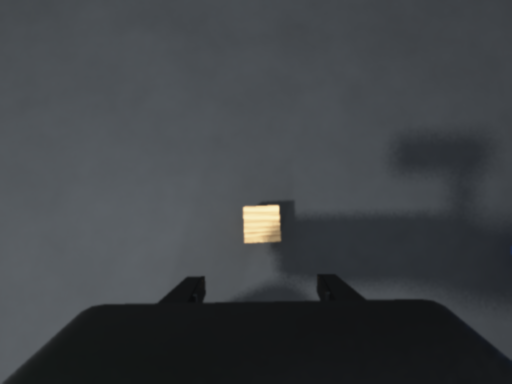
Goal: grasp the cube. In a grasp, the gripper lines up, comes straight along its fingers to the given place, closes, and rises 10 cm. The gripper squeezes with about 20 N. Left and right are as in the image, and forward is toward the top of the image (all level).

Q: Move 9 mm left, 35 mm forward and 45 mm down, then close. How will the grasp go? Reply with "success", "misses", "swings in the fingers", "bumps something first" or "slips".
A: misses

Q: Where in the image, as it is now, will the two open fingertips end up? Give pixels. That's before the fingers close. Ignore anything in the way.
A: (208, 223) and (288, 222)

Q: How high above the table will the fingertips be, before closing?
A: 36 mm

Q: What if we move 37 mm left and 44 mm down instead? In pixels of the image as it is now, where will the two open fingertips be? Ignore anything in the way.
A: (164, 274) and (247, 273)

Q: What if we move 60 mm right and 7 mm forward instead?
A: (321, 270) and (433, 268)

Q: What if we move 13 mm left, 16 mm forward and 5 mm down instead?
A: (184, 252) and (289, 250)
